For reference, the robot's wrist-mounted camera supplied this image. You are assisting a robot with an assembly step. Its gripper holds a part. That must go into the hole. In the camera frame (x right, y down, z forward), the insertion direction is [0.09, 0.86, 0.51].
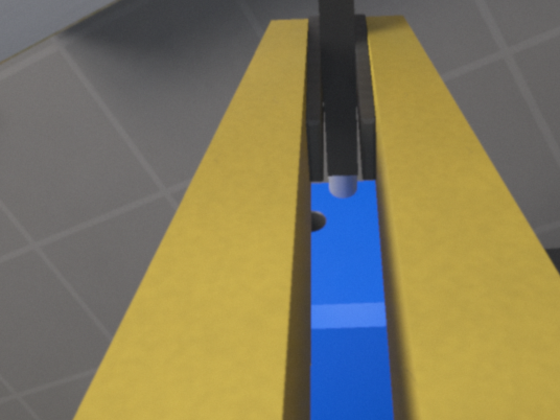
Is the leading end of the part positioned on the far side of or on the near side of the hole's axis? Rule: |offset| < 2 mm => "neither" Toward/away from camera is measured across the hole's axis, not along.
near side
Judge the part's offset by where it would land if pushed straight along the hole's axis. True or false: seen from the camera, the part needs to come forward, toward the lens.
False
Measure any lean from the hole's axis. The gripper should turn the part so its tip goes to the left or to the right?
So the tip goes to the right.
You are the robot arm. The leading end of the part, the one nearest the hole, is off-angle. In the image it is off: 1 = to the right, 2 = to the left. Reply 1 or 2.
2
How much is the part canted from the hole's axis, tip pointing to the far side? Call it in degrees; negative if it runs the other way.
1.6
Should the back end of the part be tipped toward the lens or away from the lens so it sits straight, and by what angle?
Away from the lens, 1.6°
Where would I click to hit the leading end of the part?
[343, 189]
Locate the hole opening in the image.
[311, 221]
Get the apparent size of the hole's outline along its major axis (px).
29 px
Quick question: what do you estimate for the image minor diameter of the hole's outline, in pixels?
20 px
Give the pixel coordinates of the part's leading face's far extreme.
[342, 179]
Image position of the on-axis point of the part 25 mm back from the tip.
[337, 43]
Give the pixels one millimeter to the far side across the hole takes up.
4.2
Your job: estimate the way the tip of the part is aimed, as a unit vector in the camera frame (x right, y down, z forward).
[0.06, 0.85, 0.53]
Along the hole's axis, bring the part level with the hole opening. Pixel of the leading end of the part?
[348, 250]
